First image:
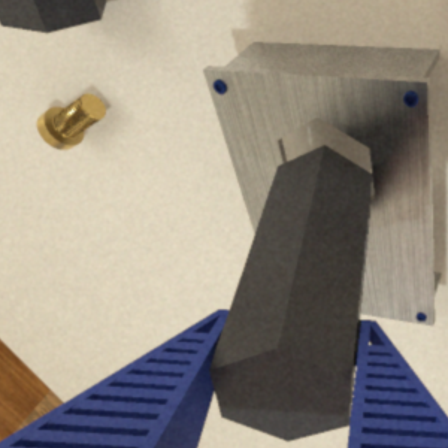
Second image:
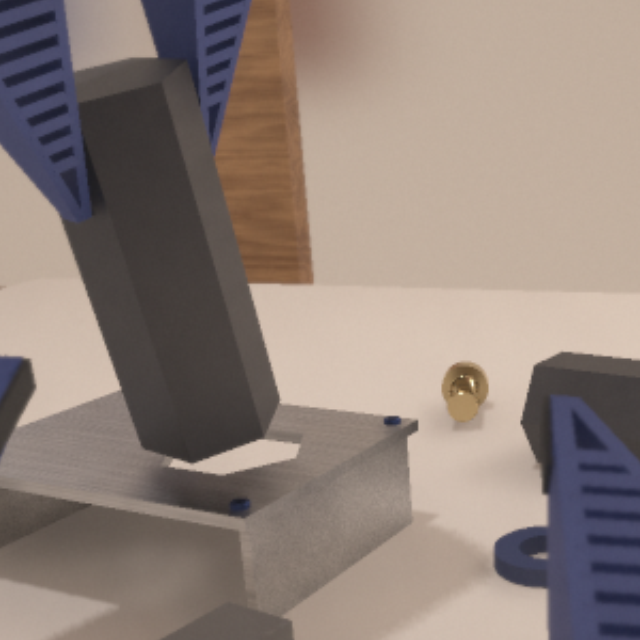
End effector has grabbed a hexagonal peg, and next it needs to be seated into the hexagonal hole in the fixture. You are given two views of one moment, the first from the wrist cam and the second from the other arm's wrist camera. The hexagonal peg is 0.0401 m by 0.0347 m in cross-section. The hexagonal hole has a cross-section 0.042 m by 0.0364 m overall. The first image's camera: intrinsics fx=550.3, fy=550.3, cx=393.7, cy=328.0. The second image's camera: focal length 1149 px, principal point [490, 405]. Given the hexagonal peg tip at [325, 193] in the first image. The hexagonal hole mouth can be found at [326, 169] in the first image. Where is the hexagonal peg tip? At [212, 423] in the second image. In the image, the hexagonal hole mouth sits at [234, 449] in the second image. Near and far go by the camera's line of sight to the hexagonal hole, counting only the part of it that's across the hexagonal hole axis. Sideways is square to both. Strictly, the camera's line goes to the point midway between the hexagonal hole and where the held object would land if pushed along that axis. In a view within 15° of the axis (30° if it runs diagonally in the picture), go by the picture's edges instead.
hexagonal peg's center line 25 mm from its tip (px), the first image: [317, 233]
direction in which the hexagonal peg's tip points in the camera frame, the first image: [0.03, -0.72, 0.69]
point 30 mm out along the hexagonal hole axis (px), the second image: [223, 344]
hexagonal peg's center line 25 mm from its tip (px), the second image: [188, 345]
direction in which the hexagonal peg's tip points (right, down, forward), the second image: [0.14, 0.85, 0.51]
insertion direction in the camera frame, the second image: [0.04, 0.96, 0.29]
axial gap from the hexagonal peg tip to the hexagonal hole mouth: 7 mm
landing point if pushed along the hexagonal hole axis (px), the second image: [215, 448]
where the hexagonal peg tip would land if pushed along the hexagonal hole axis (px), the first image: [332, 183]
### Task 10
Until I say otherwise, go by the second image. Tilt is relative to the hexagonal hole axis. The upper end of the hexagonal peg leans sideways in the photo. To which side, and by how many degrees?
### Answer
Left, 9°
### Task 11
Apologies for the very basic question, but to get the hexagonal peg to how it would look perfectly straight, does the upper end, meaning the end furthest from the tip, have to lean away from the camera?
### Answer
Yes
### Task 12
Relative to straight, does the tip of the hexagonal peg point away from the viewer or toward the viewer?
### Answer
away
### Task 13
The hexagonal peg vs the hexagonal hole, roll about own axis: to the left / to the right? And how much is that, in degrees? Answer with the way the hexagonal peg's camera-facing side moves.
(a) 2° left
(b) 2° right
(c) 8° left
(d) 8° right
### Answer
c
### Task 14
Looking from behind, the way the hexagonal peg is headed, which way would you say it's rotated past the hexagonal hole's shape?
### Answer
Clockwise.
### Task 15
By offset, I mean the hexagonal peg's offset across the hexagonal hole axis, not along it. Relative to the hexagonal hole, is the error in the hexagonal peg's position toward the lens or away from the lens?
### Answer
Away from the lens
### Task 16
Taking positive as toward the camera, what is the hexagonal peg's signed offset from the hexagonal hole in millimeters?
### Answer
-3 mm
